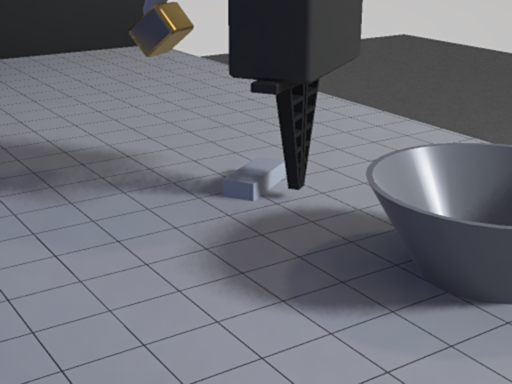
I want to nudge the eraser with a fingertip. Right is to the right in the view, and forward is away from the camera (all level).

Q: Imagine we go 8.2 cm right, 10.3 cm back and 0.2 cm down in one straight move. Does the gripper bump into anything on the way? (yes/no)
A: yes
